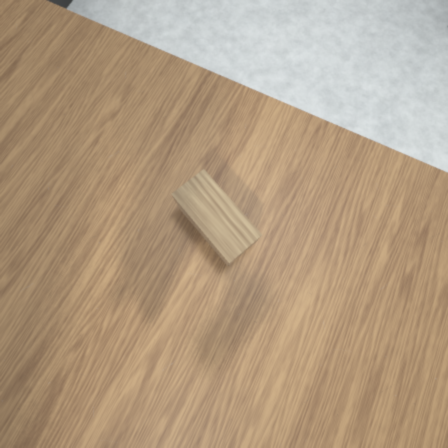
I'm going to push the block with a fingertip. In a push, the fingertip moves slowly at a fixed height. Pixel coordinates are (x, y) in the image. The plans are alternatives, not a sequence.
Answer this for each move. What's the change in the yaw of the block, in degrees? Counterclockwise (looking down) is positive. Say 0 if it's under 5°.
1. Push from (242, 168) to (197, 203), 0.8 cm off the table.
42
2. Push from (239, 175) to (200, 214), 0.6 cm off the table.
51
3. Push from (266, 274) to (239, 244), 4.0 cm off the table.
0
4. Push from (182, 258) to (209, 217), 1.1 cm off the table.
-17
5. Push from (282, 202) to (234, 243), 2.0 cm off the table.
-39
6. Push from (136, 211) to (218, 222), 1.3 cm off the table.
-28
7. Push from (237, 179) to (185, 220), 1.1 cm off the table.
60
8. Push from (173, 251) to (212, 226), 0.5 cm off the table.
0
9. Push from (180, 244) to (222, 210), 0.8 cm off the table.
-52
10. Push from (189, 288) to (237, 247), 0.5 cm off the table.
43
